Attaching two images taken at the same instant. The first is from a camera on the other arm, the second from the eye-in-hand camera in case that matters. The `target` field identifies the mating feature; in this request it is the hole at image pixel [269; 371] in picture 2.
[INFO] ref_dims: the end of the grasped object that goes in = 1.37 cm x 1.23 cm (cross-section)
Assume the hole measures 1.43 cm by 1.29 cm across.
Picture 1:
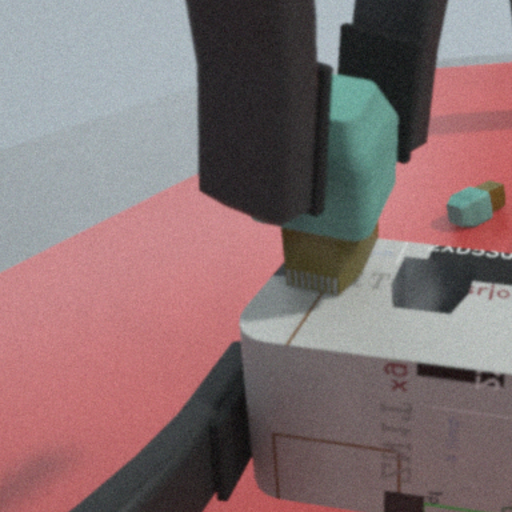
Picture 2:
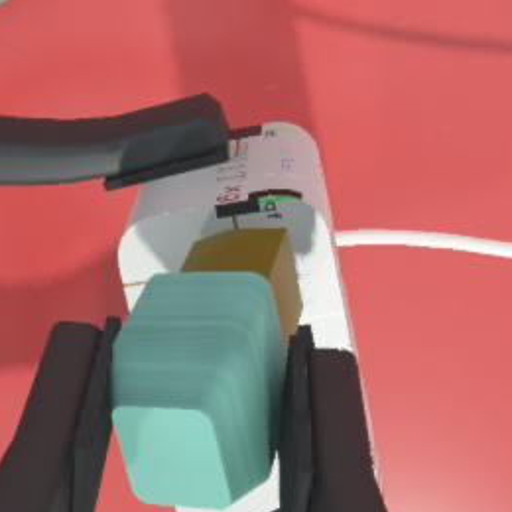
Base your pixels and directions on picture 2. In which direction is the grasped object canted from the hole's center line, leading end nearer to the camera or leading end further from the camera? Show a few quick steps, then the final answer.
Leading end at (247, 266)
30 mm back along its center line: (178, 439)
If it were straight, that would be at (238, 413)
The difference has a component of 36.7 px further from the camera
At about 8.5 px/mm, that's 36.7 / 8.5 = 4.3 mm
Its tail end leans asin(4.3 / 30) = 8° that way, so its leading end points nearer to the camera
Final answer: Nearer
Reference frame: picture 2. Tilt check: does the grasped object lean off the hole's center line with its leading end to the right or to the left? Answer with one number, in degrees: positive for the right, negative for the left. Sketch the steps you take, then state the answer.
Leading end at (247, 266)
30 mm back along its center line: (178, 439)
If it were straight, that would be at (238, 413)
The difference has a component of 59.8 px to the left
At about 9.47 px/mm, that's 59.8 / 9.47 = 6.3 mm
Its tail end leans asin(6.3 / 30) = 12° that way, so its leading end points to the right
Final answer: 12
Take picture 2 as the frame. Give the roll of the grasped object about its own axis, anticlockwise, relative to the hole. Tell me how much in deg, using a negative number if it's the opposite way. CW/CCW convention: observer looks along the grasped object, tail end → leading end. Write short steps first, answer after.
Across its leading end, its midline runs from (201, 267) to (295, 266)
Matched to the hole, that would run from (201, 267) to (295, 266)
So it's rolled about 0°
Final answer: 0
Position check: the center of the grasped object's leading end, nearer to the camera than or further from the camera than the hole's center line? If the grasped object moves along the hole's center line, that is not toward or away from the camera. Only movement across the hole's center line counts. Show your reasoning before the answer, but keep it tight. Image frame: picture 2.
Picture 2: leading end at (247, 266), hole at (269, 371)
Picture 1: leading end at (329, 259), hole at (431, 283)
Let g be the gap along the axis, d the offset away from picture 2's camera, and s the offset to the right in picture 2
s ≈ -3.6 mm
In picture 2 it looks -13.0 mm out along the axis: 0.57 g + 0.82 d + 0.02 s = -13.0
In picture 1 it looks 4.0 mm out along the axis: 0.83 g - 0.24 d + 0.51 s = 4.0
Solving: g = 2.1 mm, d = -17.2 mm
Final answer: Nearer
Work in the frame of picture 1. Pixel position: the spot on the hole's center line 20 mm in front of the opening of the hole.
(434, 172)
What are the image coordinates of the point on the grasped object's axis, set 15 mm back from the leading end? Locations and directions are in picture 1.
(326, 190)
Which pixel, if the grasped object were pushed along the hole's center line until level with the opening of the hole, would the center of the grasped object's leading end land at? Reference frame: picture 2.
(248, 259)
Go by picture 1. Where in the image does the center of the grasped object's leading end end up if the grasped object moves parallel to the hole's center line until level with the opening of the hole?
(330, 270)
